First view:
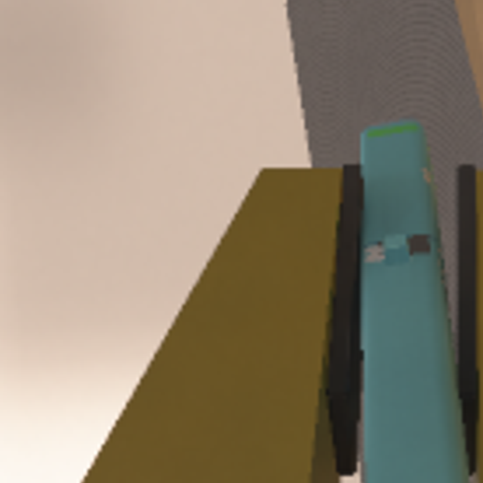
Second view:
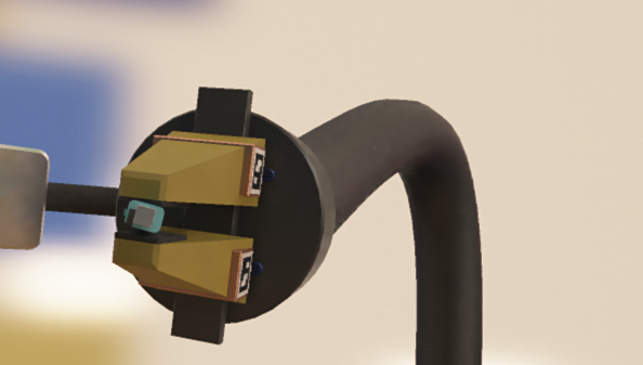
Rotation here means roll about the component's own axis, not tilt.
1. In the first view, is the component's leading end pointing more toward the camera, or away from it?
away
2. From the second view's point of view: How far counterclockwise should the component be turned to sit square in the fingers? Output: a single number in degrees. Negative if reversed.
9
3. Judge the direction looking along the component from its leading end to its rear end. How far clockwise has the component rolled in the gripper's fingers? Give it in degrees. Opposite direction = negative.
9
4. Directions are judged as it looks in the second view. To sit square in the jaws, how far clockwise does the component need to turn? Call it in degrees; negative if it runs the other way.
-9
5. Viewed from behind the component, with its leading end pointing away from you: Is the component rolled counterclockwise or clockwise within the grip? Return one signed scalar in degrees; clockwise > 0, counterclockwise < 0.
-9
